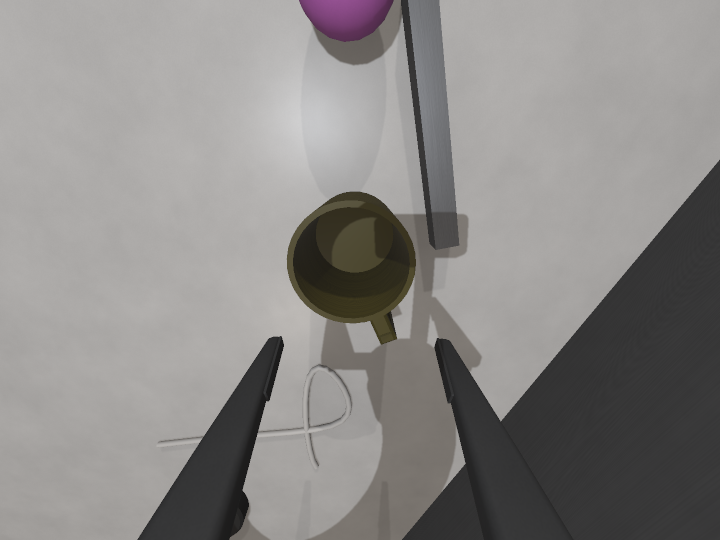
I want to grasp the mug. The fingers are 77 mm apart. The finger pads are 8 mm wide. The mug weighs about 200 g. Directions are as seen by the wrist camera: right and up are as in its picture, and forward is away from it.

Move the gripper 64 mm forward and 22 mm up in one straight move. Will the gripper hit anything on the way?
No.

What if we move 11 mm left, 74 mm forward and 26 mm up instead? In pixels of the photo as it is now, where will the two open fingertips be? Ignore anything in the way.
(295, 282) and (394, 283)

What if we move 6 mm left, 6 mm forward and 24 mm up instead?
(274, 292) and (419, 294)
